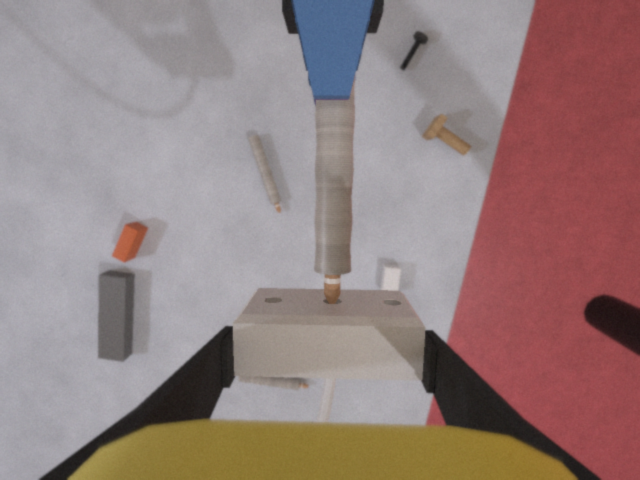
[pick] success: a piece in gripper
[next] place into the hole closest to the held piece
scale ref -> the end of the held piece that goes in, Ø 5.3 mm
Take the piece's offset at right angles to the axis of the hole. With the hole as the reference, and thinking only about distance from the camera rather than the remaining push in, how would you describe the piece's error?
Closer to the camera than the target
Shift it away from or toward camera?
Away
